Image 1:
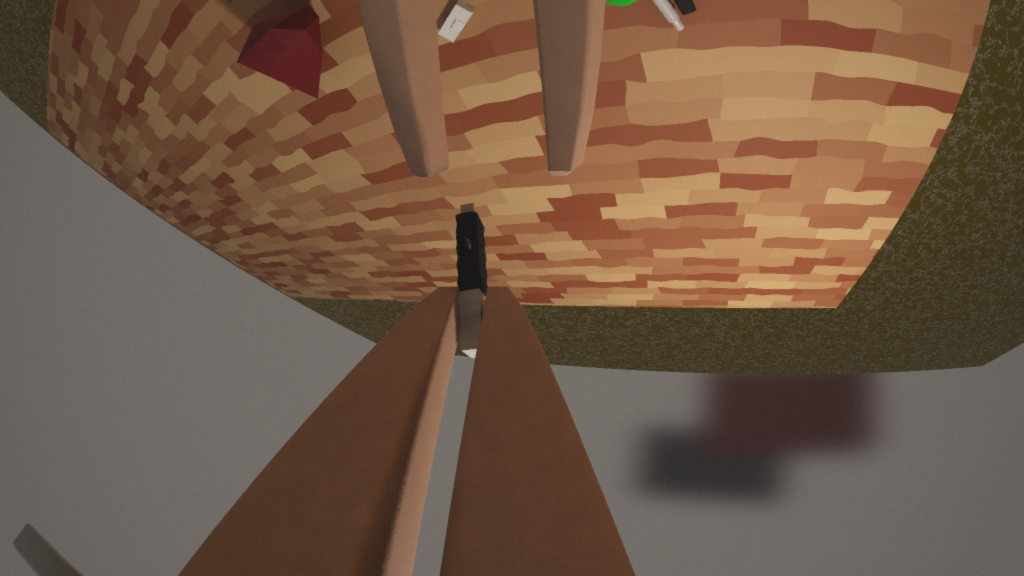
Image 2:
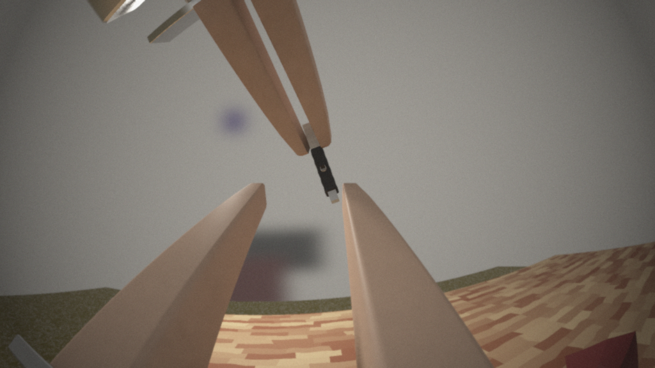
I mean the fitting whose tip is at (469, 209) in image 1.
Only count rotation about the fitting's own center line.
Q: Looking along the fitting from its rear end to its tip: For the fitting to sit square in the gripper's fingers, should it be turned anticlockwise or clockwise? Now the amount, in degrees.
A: clockwise, 11°
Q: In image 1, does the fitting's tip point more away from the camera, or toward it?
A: away
